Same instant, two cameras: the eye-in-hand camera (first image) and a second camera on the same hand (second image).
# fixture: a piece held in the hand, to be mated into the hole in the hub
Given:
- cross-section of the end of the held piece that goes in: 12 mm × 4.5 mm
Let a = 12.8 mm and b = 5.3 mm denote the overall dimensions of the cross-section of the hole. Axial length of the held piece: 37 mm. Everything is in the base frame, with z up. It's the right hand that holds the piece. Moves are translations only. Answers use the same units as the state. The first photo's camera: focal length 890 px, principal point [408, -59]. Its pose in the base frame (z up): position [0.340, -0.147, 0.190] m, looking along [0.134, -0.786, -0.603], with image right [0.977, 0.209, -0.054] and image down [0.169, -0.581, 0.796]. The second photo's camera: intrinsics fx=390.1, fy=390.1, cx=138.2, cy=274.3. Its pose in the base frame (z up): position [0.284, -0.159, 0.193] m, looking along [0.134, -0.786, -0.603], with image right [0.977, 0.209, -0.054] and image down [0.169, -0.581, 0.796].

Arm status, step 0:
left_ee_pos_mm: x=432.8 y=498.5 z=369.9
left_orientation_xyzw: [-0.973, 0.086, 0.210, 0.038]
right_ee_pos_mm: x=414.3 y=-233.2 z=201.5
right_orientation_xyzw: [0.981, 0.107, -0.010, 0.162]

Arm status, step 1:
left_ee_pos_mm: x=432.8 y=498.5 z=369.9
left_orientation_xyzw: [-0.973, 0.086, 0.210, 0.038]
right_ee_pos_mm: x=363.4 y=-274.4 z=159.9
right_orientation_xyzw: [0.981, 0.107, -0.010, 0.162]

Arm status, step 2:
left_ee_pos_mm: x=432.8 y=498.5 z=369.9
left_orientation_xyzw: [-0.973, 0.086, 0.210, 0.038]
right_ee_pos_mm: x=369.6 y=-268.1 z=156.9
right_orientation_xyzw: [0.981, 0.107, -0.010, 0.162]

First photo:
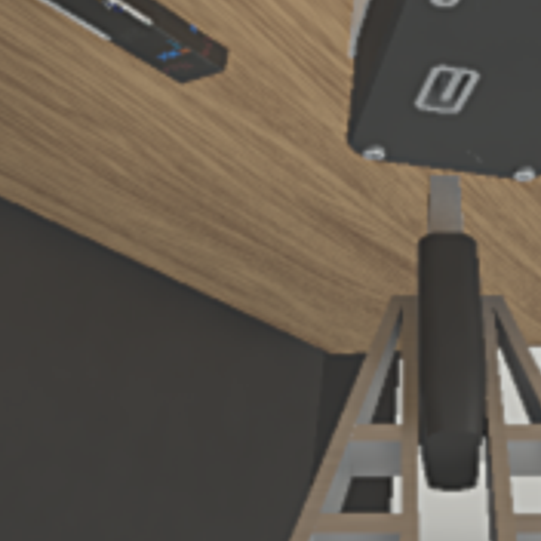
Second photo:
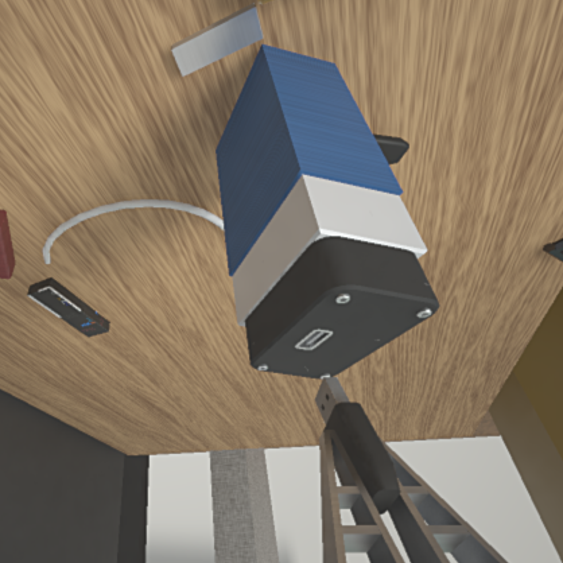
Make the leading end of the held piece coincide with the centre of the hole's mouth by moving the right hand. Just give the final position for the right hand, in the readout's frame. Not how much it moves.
x=369.5 y=-268.1 z=138.7
